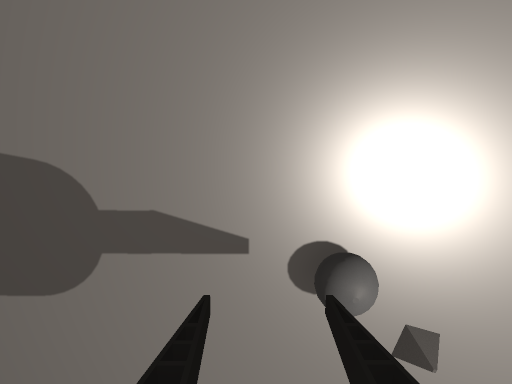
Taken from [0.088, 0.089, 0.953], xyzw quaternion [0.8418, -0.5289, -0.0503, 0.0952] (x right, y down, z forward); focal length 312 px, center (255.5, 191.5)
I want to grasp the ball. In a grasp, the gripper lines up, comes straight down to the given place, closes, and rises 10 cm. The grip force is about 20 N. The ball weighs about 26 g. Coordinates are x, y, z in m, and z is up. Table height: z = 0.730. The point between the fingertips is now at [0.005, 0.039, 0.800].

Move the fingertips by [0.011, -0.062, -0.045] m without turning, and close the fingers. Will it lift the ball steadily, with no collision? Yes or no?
Yes

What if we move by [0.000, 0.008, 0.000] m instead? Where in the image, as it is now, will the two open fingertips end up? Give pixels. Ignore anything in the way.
[197, 298] and [312, 298]

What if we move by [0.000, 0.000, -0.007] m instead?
[212, 296] and [322, 296]

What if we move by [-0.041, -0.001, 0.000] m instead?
[183, 363] and [293, 362]

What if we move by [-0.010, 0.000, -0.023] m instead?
[208, 296] and [309, 296]
